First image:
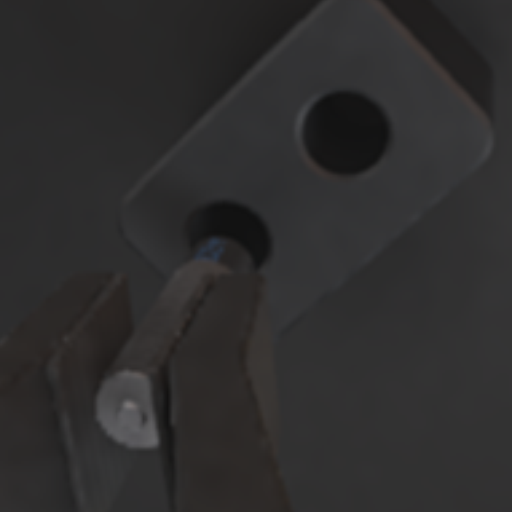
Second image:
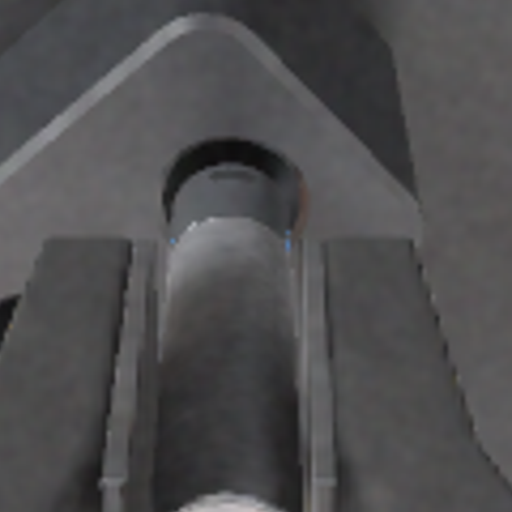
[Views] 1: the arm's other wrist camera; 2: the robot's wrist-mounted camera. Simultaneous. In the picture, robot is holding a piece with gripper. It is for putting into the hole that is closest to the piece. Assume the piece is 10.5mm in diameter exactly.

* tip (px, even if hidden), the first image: (221, 268)
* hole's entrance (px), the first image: (227, 243)
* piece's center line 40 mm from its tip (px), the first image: (143, 396)
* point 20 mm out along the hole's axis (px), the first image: (195, 296)
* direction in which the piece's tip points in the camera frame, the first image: [0.01, -0.34, 0.94]
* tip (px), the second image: (230, 212)
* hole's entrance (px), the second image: (231, 205)
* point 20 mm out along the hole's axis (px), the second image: (227, 328)
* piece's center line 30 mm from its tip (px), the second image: (228, 422)
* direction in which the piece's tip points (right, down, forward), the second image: [-0.01, -0.51, 0.86]
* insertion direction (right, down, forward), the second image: [0.00, -0.51, 0.86]
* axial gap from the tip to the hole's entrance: 4.9 mm
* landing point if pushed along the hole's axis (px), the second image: (231, 185)
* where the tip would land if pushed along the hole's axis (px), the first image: (228, 255)
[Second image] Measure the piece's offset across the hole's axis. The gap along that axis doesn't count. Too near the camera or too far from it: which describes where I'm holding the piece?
Too near the camera.
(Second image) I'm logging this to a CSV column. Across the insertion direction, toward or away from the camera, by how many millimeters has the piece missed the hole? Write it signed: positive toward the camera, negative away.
2.1
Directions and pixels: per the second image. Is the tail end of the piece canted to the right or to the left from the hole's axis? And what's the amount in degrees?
right, 1 degree
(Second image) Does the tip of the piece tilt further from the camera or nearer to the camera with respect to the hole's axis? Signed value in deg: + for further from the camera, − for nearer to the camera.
0
